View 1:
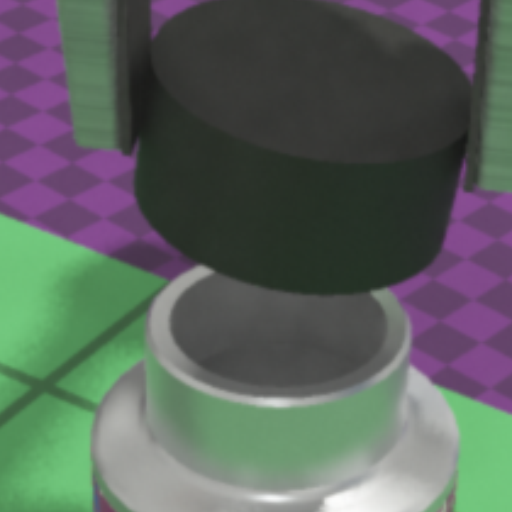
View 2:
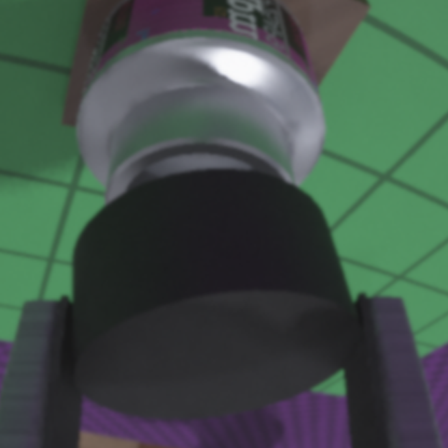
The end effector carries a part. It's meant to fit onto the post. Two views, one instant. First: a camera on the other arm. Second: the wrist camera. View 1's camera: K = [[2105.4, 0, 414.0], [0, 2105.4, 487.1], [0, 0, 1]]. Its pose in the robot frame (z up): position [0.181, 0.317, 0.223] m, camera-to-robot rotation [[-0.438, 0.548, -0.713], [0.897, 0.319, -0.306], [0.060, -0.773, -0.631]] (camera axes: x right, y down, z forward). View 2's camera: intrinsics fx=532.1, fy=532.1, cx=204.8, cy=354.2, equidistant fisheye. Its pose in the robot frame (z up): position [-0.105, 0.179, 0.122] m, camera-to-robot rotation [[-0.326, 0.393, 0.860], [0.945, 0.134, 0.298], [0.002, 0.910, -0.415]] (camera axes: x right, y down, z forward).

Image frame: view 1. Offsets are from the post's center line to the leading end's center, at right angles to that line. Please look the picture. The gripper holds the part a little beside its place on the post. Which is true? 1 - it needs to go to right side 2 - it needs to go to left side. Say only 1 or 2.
2
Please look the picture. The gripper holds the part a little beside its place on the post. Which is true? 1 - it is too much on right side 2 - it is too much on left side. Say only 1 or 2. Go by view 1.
1
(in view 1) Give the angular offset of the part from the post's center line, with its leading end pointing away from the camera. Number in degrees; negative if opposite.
+0.4
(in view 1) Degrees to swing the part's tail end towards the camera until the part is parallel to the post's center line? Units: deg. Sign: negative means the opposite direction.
-0.4
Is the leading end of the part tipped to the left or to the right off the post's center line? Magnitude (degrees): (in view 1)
Left, 7.8°
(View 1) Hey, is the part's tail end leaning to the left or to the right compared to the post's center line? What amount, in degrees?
Right, 7.8°
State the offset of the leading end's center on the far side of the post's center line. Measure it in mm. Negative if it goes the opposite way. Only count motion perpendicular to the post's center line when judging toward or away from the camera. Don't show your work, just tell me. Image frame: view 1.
+5.6
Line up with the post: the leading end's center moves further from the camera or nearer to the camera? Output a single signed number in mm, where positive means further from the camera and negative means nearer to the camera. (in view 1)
-5.6
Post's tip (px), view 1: (278, 322)
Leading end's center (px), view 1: (291, 204)
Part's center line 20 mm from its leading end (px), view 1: (315, 74)
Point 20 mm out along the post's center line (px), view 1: (281, 197)
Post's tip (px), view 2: (200, 210)
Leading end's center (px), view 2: (202, 259)
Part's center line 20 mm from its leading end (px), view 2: (220, 369)
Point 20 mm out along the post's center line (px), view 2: (200, 300)
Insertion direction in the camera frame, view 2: [0.00, -0.91, 0.42]
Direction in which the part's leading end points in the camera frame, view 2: [-0.14, -0.90, 0.42]
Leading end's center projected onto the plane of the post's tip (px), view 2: (202, 190)
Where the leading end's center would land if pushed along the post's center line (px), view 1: (288, 299)
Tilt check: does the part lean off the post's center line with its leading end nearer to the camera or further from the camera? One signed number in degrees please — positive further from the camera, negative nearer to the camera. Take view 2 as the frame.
+0.9
